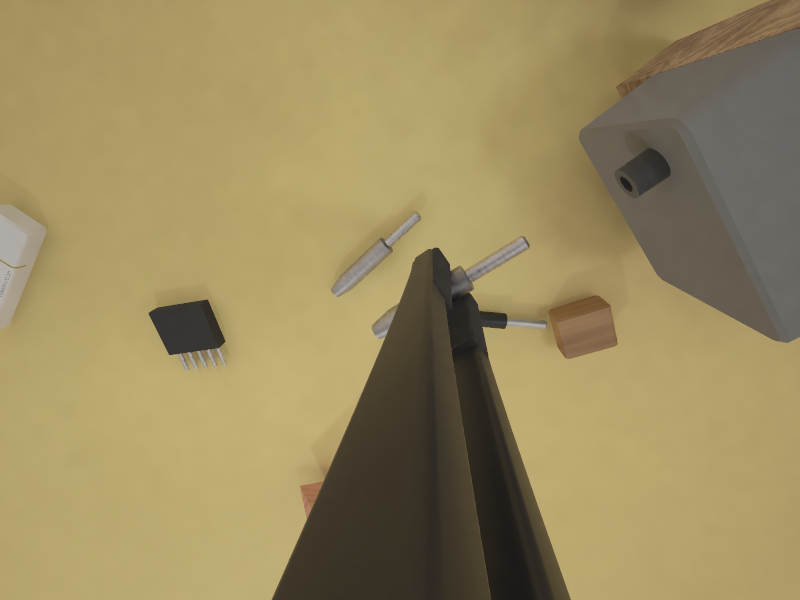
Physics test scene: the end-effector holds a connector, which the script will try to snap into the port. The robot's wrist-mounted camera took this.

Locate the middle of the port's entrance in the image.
(626, 184)
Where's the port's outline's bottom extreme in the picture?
(632, 191)
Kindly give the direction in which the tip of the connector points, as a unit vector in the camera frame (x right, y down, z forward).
[0.80, -0.50, -0.33]
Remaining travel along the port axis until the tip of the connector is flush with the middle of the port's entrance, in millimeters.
25.5 mm
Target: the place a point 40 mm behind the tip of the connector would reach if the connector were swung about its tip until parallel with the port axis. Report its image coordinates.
(405, 324)
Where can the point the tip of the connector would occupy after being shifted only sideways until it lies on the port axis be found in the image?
(532, 248)
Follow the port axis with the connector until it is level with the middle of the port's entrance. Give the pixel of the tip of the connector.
(621, 175)
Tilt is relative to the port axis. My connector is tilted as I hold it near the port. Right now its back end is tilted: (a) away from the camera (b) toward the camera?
a
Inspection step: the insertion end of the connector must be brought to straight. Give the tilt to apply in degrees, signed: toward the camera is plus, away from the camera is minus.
-2°
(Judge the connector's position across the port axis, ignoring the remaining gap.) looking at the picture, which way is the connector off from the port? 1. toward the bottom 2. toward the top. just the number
2
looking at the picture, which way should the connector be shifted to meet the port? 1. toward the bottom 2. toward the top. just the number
1
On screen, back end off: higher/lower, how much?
Higher, 4°
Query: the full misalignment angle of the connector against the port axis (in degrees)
4°
